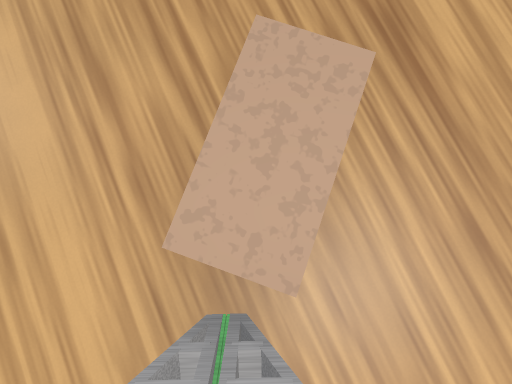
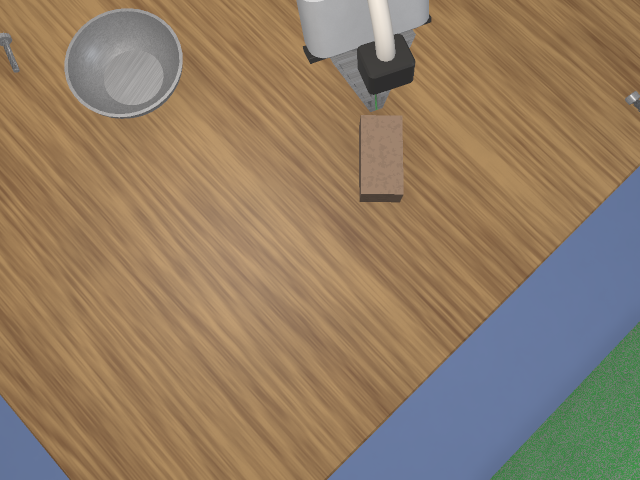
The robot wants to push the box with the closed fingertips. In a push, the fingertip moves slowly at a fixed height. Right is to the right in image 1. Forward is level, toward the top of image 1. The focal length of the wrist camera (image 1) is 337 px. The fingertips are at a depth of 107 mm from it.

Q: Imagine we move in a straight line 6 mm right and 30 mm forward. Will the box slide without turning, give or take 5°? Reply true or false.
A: true

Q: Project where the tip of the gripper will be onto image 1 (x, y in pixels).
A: (245, 236)
